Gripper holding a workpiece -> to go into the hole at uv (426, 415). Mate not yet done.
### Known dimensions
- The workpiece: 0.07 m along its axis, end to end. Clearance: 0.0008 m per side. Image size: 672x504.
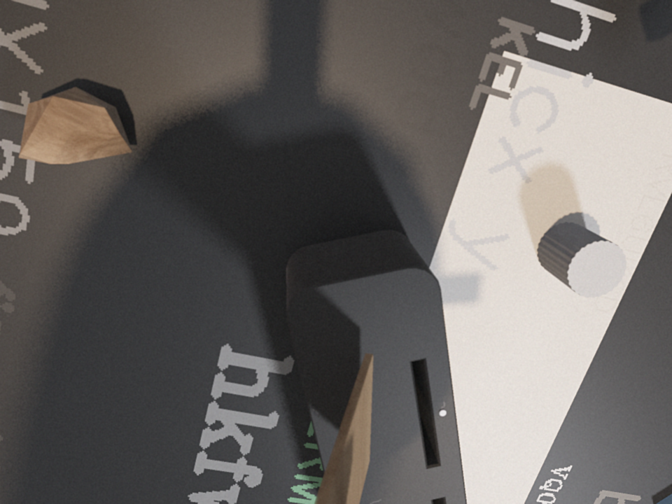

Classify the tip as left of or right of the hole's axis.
left

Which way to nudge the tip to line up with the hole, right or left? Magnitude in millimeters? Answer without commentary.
16 mm right

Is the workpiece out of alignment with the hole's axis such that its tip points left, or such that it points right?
right

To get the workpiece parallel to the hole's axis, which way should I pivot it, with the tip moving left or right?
left

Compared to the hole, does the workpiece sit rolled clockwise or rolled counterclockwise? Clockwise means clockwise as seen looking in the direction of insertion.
clockwise

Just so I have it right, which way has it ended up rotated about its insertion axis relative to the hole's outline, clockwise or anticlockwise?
Clockwise

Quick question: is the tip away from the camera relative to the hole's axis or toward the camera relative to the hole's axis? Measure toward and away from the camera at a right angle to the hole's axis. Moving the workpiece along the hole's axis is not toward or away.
toward

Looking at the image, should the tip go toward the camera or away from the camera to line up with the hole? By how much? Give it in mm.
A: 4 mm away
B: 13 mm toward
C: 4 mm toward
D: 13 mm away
D
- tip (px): (367, 408)
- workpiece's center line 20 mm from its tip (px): (354, 456)
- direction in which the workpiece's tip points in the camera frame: [0.23, -0.36, 0.90]
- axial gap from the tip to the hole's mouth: 4 mm
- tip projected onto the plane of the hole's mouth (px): (365, 400)
